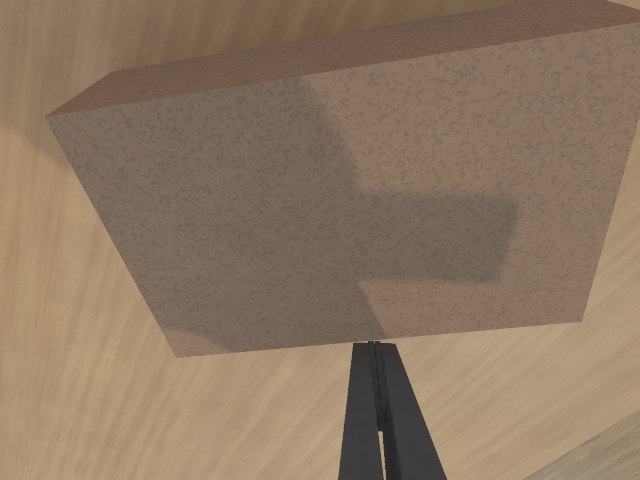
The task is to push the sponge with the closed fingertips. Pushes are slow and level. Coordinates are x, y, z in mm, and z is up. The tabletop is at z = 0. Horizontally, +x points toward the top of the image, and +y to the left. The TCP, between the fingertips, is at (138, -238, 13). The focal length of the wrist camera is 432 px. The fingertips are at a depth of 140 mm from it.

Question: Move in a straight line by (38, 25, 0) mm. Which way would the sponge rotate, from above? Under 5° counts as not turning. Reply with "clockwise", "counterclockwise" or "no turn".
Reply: clockwise
